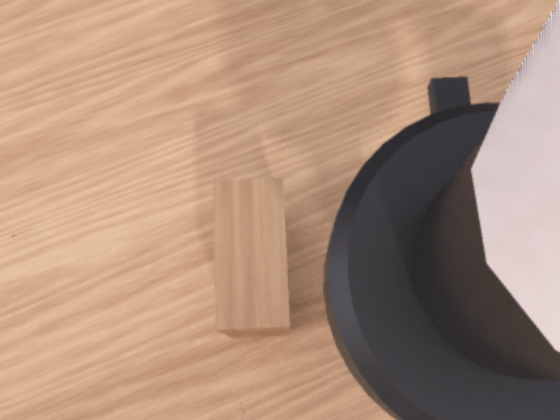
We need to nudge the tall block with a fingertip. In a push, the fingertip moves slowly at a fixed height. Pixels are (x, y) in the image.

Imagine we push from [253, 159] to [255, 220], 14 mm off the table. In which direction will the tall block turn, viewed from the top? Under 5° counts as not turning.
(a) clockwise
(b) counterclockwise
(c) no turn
c
